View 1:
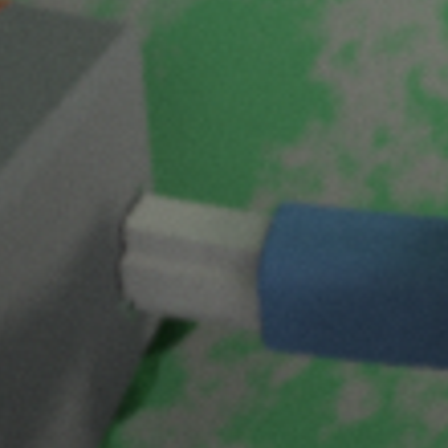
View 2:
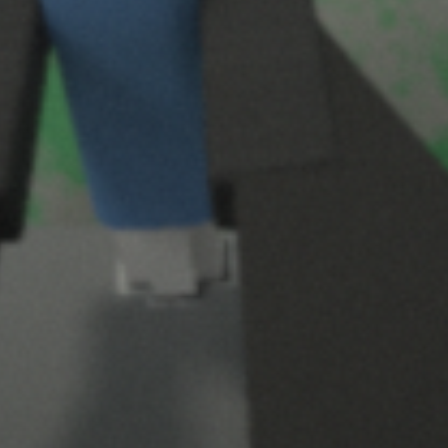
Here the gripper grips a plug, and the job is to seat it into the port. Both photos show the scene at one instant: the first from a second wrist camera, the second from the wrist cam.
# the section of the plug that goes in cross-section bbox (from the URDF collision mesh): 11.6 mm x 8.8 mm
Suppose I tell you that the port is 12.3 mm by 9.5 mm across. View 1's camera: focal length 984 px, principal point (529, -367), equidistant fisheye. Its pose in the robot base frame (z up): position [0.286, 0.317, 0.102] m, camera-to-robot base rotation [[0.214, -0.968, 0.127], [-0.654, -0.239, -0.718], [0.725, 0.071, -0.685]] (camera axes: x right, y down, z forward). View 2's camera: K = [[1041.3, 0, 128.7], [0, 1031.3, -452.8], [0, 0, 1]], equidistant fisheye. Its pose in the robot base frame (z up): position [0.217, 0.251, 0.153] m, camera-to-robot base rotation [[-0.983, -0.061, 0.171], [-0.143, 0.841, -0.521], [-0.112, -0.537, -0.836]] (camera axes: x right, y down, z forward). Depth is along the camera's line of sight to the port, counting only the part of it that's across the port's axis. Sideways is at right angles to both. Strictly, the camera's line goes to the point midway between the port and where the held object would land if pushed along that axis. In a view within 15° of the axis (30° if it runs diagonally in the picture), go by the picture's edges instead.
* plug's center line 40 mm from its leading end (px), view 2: (131, 28)
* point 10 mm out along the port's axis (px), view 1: (224, 269)
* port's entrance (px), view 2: (177, 263)
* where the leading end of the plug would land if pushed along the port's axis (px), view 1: (135, 251)
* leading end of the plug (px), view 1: (136, 251)
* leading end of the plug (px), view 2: (175, 262)
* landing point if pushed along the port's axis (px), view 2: (176, 263)
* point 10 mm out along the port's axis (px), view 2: (168, 215)
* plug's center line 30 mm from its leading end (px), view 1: (415, 291)

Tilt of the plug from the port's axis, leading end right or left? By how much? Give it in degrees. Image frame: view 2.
0°

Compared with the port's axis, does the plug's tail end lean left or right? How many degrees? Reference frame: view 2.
0°
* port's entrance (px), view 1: (135, 252)
